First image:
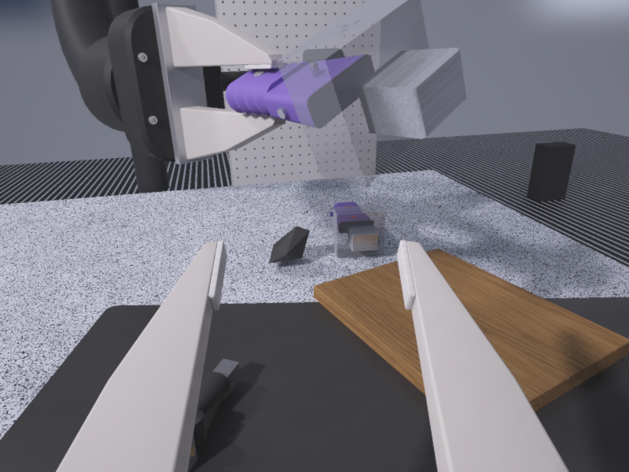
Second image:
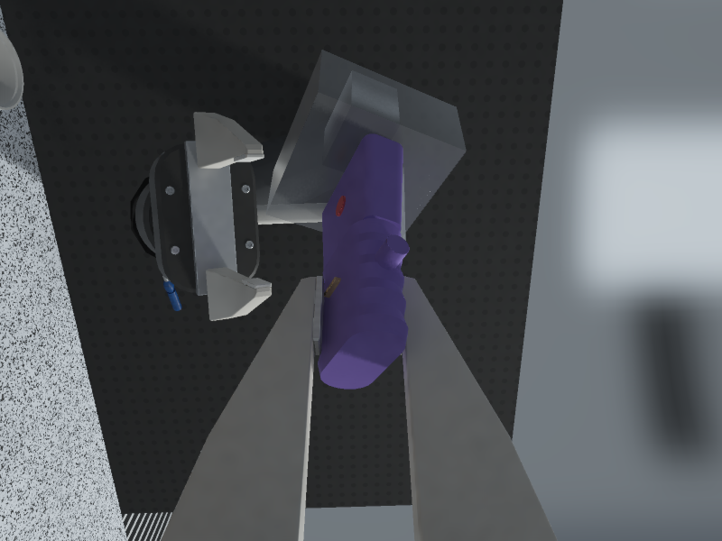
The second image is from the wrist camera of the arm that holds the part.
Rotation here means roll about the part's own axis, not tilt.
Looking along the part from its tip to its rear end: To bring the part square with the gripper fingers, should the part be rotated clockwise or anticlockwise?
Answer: clockwise
